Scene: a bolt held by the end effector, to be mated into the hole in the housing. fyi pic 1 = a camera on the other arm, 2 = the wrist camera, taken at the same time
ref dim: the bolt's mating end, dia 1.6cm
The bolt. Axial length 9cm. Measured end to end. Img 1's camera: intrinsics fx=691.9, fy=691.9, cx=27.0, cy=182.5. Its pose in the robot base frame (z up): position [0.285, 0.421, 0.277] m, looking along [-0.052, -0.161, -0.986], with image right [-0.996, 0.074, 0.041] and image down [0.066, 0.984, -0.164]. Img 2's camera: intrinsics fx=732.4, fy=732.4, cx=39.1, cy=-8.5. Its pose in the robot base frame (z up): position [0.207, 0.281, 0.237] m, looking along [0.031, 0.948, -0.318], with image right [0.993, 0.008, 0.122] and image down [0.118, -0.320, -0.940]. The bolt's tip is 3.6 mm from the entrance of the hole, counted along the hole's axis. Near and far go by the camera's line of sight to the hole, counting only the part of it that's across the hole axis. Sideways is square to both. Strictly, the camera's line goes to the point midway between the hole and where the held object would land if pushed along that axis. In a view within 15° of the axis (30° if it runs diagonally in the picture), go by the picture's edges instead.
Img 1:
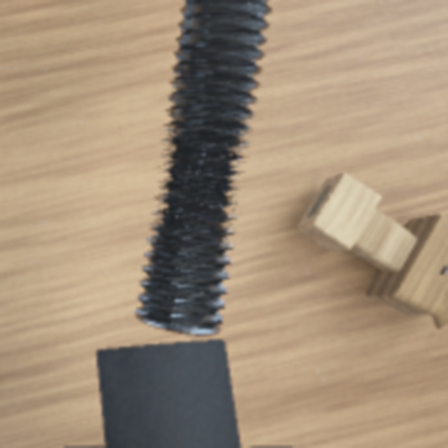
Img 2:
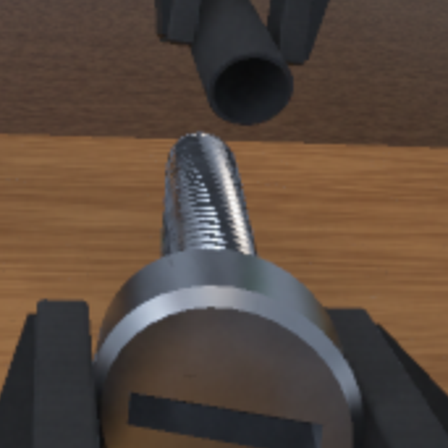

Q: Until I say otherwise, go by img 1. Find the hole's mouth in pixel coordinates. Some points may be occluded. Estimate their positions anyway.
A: (159, 344)
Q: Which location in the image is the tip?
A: (177, 324)
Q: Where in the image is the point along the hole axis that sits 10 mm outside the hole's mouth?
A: (151, 278)
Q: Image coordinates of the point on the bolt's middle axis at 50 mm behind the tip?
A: (219, 48)
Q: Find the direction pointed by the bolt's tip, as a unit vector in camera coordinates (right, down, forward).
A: [-0.14, 0.99, 0.04]
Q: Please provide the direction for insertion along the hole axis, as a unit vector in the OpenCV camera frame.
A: [0.08, 0.96, -0.26]
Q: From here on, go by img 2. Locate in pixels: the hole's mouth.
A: (250, 90)
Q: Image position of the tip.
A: (200, 164)
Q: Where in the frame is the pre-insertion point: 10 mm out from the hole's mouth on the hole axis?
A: (261, 115)
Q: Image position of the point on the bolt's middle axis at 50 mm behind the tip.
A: (209, 262)
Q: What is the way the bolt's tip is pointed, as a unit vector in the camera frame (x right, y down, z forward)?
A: [0.19, -0.09, 0.98]
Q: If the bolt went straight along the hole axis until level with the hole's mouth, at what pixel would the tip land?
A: (198, 155)
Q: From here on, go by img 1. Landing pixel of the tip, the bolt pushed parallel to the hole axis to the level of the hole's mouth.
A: (179, 345)
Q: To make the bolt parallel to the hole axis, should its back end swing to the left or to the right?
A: Left
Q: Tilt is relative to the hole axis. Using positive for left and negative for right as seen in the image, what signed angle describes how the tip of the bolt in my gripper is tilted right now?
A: 16°
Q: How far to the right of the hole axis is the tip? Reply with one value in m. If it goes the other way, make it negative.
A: 0.0033
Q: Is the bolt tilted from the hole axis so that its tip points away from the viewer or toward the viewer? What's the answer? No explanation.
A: Away
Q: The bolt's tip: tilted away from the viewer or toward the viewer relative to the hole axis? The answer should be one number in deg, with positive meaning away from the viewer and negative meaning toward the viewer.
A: 15
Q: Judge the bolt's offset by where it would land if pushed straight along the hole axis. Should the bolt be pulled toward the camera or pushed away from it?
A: pulled
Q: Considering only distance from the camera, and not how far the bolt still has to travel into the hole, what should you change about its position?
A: Move it closer to the camera
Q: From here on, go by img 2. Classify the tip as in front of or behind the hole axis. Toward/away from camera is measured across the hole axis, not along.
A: Behind
